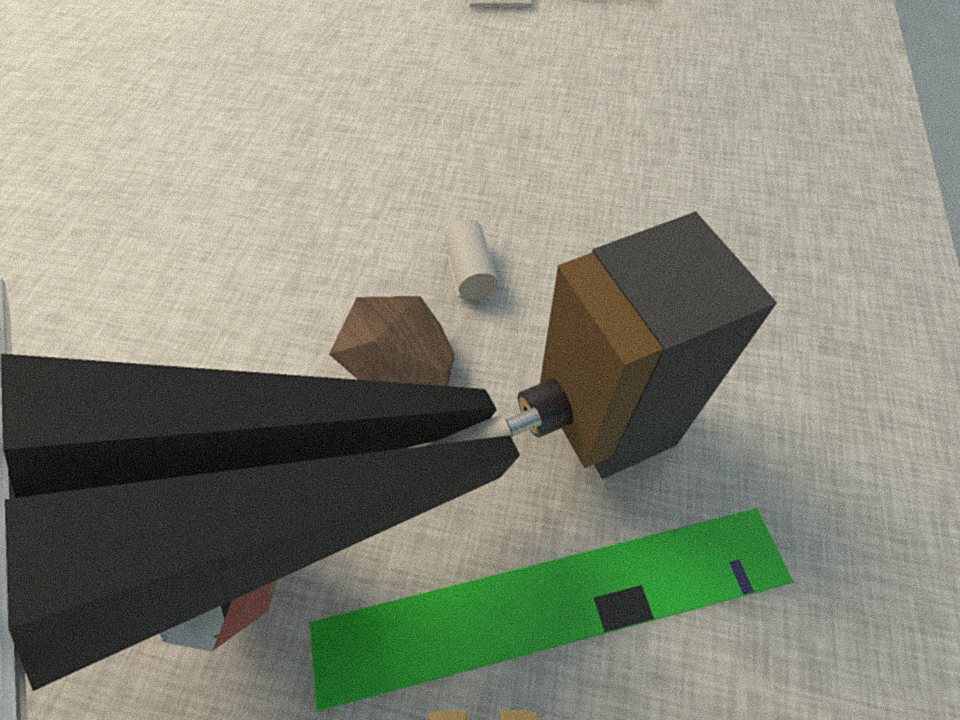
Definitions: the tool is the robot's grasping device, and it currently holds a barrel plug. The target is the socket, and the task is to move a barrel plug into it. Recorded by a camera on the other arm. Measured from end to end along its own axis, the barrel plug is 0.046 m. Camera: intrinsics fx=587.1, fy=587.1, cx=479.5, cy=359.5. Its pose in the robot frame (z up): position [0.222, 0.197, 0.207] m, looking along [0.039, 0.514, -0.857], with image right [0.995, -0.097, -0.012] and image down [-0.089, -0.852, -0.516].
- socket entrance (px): (528, 415)
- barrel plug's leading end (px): (539, 415)
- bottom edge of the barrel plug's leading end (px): (542, 421)
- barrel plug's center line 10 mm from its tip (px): (509, 428)
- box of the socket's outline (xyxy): [523, 406, 532, 424]
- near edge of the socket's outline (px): (530, 414)
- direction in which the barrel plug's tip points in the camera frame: [0.91, -0.36, 0.20]
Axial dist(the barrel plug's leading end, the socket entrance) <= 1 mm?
yes
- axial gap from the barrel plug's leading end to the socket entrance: 0 mm
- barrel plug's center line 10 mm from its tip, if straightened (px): (509, 427)
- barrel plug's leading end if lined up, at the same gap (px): (527, 415)
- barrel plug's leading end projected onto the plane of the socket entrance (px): (540, 414)
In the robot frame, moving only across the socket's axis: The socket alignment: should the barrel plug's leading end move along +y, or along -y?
+y
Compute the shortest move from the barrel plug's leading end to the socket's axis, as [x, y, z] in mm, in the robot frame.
[-2.0, 6.0, -12.3]
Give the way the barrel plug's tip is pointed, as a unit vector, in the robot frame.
[0.95, 0.32, 0.01]
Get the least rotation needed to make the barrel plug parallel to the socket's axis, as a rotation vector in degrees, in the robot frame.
[0, 0, 0]
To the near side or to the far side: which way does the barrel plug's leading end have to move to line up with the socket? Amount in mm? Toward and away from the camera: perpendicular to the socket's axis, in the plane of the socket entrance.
14 mm to the far side
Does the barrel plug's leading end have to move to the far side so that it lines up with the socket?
yes
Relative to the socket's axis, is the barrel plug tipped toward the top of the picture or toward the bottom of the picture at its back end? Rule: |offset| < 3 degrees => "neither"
neither
